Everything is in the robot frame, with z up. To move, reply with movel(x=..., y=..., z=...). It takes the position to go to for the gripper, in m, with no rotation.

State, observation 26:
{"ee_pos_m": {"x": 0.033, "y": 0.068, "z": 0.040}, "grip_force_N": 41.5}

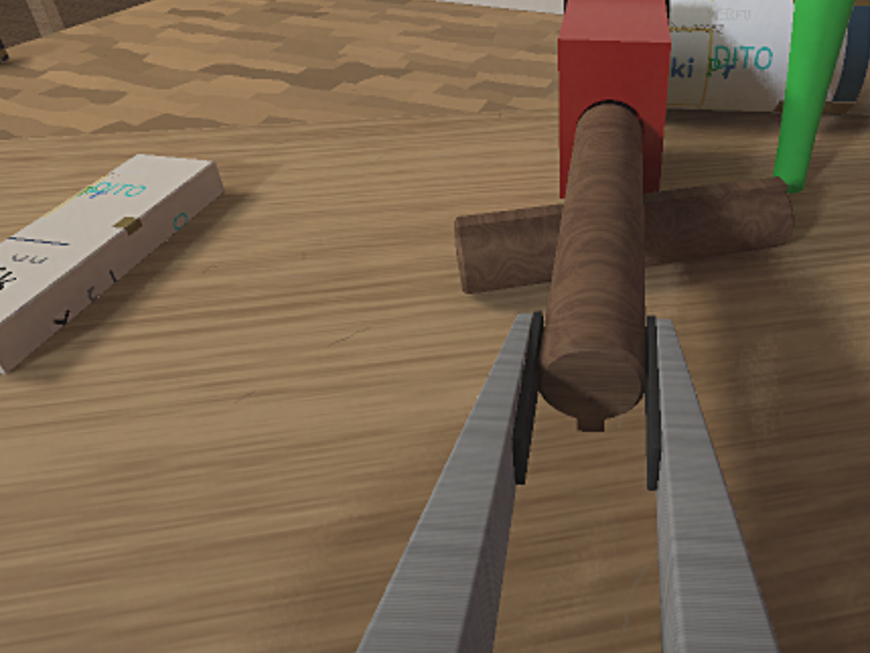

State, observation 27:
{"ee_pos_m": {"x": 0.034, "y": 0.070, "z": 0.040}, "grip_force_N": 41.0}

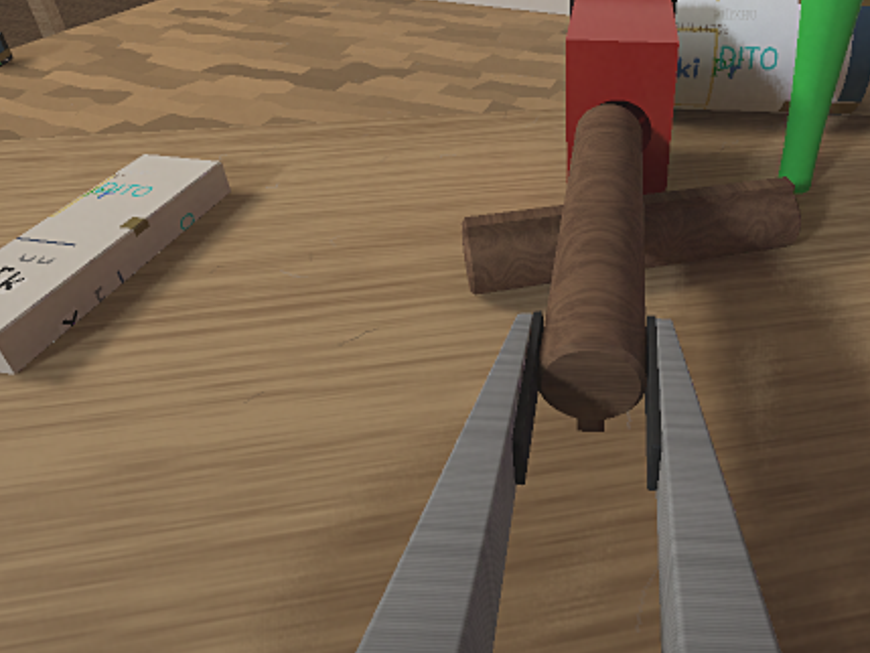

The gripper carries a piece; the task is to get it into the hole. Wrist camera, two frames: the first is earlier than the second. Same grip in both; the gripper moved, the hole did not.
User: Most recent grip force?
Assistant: 41.0 N
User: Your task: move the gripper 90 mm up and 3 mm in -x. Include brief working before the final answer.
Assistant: Now at {"x": 0.034, "y": 0.070, "z": 0.040}
Move by {"x": -0.003, "y": 0.000, "z": 0.090}
x: 0.034 - 0.003 = 0.031
y: 0.070 + 0.000 = 0.070
z: 0.040 + 0.090 = 0.130
Final answer: movel(x=0.031, y=0.070, z=0.130)
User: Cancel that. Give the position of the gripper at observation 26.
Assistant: {"x": 0.033, "y": 0.068, "z": 0.040}
